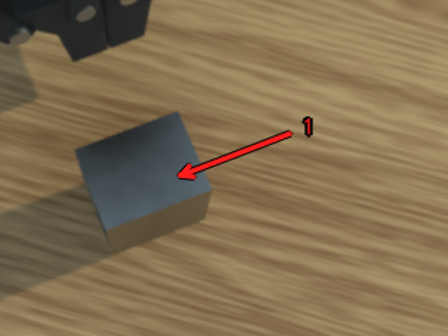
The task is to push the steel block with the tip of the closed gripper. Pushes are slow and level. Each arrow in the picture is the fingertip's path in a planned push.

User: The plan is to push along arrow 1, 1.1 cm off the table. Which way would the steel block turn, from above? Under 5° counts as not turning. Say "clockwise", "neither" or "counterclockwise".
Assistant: neither

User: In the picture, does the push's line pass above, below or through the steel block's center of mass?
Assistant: Through it

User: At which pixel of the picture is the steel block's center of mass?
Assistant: (143, 186)

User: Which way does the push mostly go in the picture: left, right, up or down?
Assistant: left

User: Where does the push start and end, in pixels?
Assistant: From (289, 133) to (180, 175)
